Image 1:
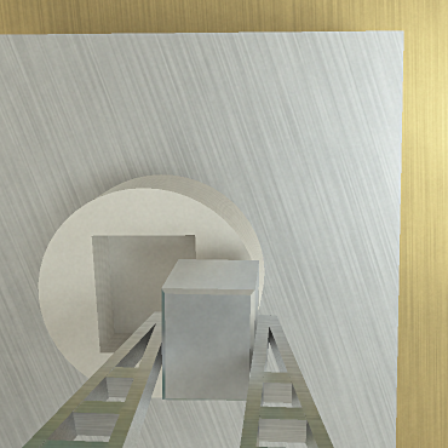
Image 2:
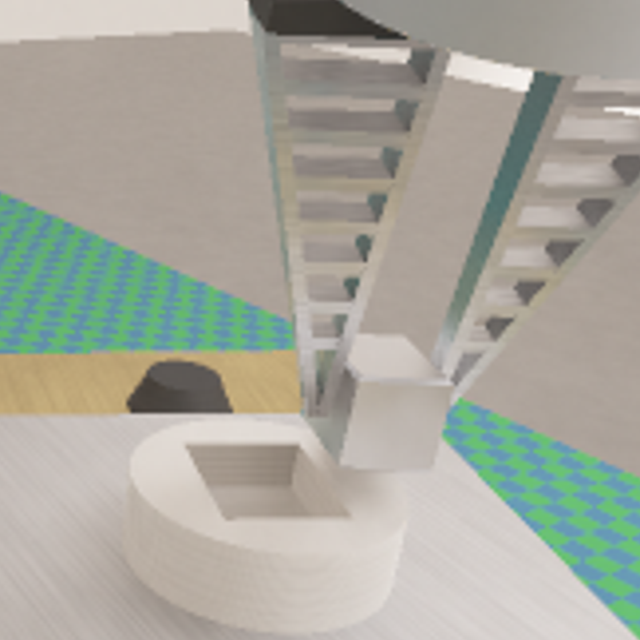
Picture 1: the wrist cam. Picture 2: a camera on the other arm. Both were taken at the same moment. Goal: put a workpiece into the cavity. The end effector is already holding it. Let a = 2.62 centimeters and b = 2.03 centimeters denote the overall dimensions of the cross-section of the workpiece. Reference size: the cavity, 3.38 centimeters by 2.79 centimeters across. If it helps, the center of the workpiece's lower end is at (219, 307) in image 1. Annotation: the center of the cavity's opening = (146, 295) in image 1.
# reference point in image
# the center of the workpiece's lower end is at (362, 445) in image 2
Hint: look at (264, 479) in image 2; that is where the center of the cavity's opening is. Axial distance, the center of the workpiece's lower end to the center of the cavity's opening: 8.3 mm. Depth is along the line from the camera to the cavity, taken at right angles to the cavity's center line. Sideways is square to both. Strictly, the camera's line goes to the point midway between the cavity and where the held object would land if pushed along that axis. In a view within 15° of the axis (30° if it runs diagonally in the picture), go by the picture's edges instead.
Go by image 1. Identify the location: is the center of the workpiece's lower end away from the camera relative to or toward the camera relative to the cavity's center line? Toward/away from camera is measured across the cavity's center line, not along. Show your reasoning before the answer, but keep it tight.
Image 1: leading end at (219, 307), cavity at (146, 295)
Image 2: leading end at (362, 445), cavity at (264, 479)
Let g be the gap along the axis, d the offset away from image 1's camera, and s the offset to the right in image 1
s ≈ 18.5 mm
In image 1 it looks -7.1 mm out along the axis: 0.47 g + 0.88 d - 0.11 s = -7.1
In image 2 it looks 11.0 mm out along the axis: 0.89 g - 0.46 d - 0.05 s = 11.0
Solving: g = 8.2 mm, d = -10.1 mm
Answer: Toward
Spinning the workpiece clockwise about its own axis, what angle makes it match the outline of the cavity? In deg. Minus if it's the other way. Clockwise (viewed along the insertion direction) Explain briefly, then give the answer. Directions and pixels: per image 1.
Across its leading end, its midline runs from (182, 307) to (255, 308)
Matched to the cavity, that would run from (182, 308) to (255, 306)
So it's rolled about 2° clockwise
Answer: -2
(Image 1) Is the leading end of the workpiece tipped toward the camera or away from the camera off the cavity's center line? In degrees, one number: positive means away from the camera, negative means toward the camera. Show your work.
If it were straight, the workpiece would be seen about 26° from end-on
It's seen about 24° from end-on
Its back end leans 26 - 24 = 2° toward the camera, so its leading end points away from the camera
Answer: 2
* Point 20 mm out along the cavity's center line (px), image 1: (122, 329)
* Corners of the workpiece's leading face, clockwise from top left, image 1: (182, 261), (255, 262), (254, 352), (183, 351)
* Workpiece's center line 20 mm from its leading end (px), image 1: (208, 344)
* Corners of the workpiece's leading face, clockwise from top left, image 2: (304, 419), (382, 423), (425, 473), (340, 469)
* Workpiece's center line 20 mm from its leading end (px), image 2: (382, 360)
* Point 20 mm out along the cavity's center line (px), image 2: (278, 396)
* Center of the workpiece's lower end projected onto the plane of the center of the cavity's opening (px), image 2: (355, 478)
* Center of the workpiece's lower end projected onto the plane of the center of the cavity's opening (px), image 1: (223, 294)
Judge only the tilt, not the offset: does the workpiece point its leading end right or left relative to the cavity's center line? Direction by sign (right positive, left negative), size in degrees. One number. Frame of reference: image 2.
-2
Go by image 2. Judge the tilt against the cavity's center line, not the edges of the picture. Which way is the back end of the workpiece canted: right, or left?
It's canted right.
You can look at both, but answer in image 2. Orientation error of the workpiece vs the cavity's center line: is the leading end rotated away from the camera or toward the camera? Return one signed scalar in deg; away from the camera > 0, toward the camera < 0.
-2
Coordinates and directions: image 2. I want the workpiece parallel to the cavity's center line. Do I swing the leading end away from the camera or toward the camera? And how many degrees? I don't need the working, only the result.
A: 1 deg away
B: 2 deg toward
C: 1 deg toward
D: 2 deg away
D
